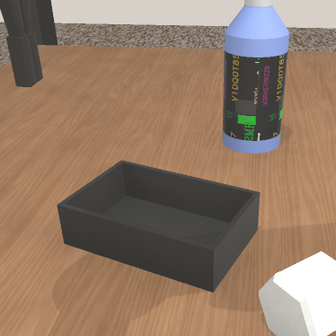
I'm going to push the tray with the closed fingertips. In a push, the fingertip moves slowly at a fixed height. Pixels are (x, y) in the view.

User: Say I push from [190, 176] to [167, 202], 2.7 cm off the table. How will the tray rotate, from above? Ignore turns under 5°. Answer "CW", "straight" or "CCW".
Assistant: straight
